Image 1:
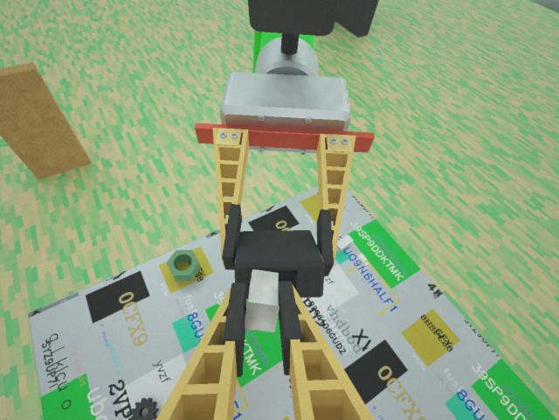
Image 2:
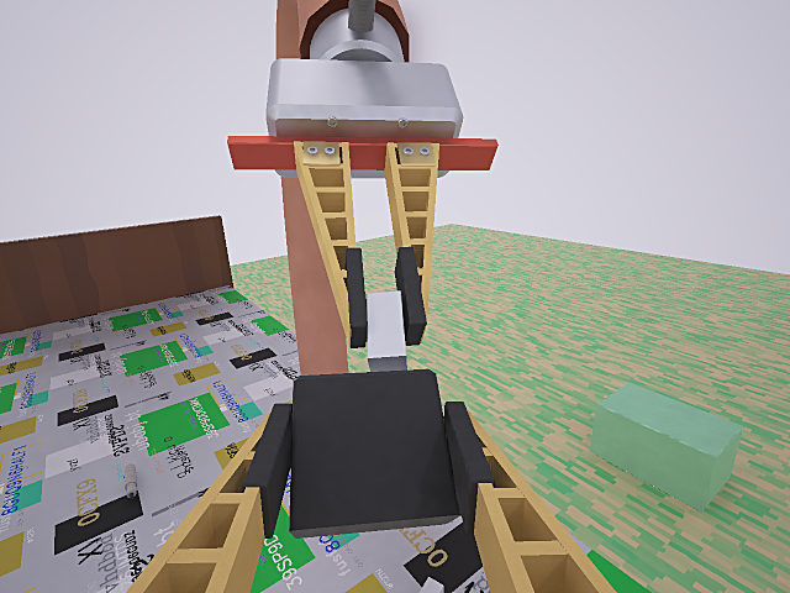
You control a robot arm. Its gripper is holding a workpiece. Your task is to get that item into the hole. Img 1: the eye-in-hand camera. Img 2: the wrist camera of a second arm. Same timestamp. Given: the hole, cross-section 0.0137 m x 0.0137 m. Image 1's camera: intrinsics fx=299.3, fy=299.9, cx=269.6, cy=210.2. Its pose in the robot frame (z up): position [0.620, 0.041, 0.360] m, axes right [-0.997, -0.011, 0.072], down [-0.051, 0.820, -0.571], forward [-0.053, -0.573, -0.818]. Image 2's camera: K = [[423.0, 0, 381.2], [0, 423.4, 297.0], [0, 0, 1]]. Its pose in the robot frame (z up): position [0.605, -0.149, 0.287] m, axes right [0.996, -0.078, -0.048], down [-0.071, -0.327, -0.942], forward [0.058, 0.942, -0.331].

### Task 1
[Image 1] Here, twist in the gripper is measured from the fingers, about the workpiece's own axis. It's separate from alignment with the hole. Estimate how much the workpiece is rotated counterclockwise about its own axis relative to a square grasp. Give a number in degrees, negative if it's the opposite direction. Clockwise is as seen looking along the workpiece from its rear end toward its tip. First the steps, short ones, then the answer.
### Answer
Across its tip, its midline runs from (250, 280) to (276, 284)
Square in the fingers, that would run from (250, 282) to (276, 282)
So it's rolled about 9° clockwise
Final answer: -9
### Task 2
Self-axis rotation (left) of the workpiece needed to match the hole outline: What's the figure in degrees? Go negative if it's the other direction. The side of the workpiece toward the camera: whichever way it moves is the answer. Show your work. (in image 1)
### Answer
Across its tip, its midline runs from (250, 280) to (276, 284)
Matched to the hole, that would run from (250, 282) to (276, 282)
So it's rolled about 9° right
Final answer: 9
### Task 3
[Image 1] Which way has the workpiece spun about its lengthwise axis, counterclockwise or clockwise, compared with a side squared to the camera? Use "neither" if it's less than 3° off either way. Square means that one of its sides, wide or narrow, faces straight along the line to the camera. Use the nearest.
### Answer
clockwise
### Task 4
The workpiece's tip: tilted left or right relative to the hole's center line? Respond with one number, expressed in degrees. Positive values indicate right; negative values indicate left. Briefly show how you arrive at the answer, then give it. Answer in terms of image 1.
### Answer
Tip at (263, 282)
20 mm back along its center line: (262, 307)
If it were straight, that would be at (264, 307)
The difference has a component of 2.2 px left
At about 2.26 px/mm, that's 2.2 / 2.26 = 1.0 mm
Its rear end leans asin(1.0 / 20) = 3° that way, so its tip points right
Final answer: 3
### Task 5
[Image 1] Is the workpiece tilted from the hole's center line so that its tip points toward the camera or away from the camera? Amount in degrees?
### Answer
0°
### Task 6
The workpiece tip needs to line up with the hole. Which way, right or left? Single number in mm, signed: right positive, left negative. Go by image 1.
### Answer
10.3
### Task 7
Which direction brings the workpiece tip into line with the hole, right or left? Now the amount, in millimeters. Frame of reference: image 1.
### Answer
10.3 mm right
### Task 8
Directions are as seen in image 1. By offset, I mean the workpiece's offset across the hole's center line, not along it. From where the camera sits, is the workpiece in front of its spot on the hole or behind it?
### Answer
in front
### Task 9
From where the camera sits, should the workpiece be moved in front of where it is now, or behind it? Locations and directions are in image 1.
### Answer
behind
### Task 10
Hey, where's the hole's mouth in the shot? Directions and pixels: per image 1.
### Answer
(283, 282)
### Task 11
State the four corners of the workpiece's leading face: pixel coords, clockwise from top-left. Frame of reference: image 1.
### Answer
(252, 269), (278, 272), (274, 295), (248, 292)
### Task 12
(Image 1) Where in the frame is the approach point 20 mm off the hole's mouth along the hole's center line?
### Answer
(286, 305)
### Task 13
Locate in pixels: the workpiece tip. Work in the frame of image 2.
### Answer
(388, 365)
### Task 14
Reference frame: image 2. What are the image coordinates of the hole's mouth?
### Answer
(358, 382)
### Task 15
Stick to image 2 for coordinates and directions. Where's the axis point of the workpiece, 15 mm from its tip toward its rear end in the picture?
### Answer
(386, 328)
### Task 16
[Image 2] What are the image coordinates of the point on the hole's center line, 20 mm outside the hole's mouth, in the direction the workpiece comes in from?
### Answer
(355, 333)
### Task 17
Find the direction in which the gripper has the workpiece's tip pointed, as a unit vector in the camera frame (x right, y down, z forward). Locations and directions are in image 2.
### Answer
[0.04, 0.83, -0.56]
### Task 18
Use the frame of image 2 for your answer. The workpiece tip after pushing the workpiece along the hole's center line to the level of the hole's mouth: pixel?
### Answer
(389, 377)
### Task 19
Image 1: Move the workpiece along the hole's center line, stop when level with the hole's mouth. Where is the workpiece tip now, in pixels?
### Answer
(263, 277)
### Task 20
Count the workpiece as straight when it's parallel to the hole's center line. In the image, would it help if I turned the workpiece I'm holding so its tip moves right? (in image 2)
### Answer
Yes
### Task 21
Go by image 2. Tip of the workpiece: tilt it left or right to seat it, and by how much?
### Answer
Right by 3°
